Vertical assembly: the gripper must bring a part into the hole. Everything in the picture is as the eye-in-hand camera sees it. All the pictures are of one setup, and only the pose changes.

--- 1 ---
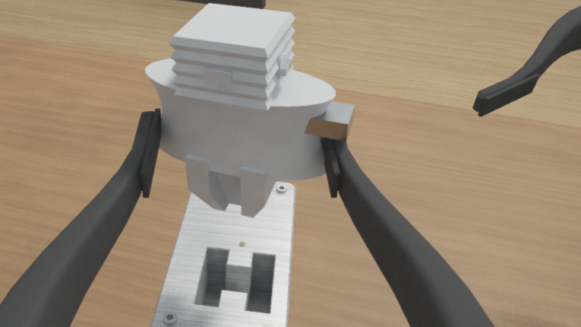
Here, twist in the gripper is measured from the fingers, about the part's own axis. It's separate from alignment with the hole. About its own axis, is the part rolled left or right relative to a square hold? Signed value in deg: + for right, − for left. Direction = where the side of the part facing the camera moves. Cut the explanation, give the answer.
-20.0

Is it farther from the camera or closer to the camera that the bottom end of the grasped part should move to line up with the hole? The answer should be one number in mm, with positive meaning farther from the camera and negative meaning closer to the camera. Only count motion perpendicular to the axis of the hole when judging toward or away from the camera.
-3.4

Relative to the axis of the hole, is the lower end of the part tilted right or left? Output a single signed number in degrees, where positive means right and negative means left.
3.3

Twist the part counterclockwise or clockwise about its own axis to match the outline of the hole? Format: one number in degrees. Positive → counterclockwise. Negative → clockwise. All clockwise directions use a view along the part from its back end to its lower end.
12.9

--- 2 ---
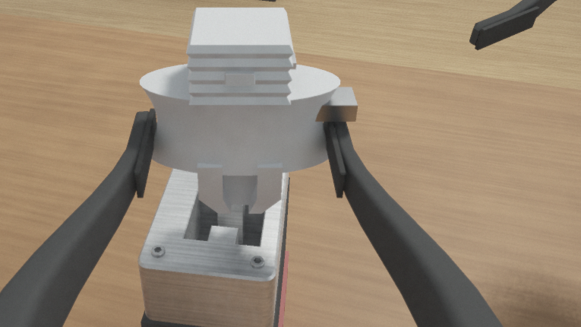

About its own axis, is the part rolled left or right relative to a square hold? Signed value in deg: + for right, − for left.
0.0

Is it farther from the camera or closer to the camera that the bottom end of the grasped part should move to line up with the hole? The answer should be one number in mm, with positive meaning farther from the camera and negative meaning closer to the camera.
5.0

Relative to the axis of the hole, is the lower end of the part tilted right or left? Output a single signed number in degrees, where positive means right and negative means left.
0.0

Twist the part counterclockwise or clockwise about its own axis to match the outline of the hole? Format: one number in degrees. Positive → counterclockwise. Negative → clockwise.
-8.1
